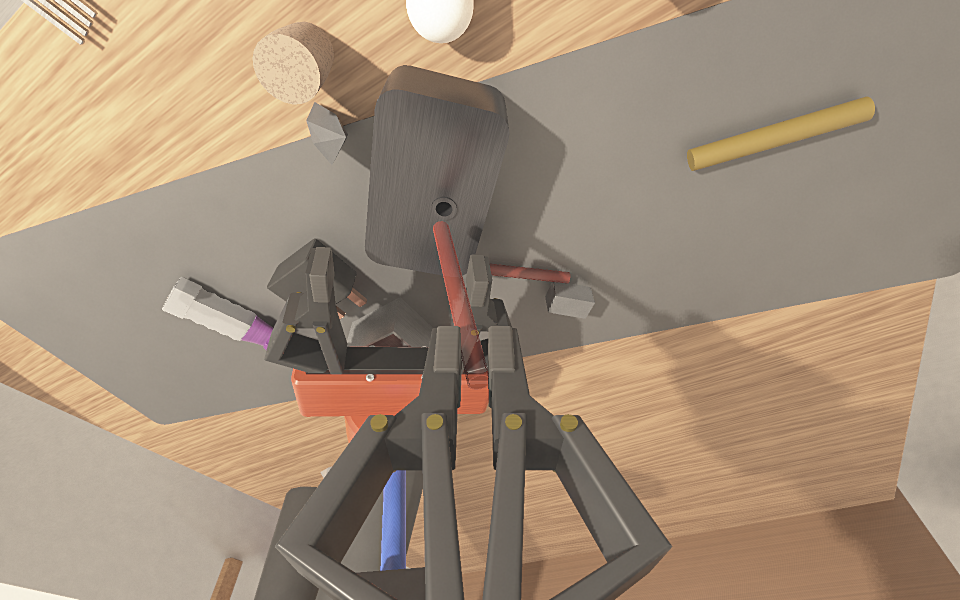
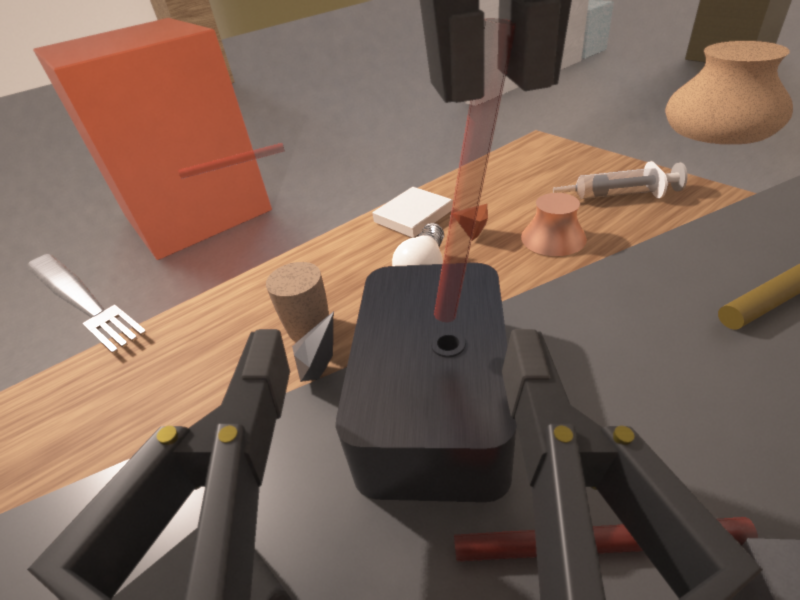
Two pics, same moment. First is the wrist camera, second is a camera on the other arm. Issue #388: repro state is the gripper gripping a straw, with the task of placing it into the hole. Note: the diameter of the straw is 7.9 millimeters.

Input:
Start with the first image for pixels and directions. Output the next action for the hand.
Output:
Swing the straw's rear end 11 degrees left, pivoting on its tip. Move the straw 0.5 mm right and 1.1 mm closer to the camera. Then guide it straight in.
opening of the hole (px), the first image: [444, 209]
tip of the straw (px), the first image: [440, 228]
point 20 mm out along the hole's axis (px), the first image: [441, 231]
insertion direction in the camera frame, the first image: [0.00, -0.68, 0.73]
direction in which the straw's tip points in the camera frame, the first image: [-0.20, -0.66, 0.72]
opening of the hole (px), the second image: [448, 342]
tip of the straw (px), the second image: [444, 315]
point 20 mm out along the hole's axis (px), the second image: [445, 303]
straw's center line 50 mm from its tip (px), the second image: [469, 186]
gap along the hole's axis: 15.5 mm
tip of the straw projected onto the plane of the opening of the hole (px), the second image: [446, 344]
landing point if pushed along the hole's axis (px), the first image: [442, 210]
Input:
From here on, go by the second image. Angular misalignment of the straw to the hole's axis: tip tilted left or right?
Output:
left
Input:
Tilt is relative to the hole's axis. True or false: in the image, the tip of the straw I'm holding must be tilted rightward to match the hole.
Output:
True
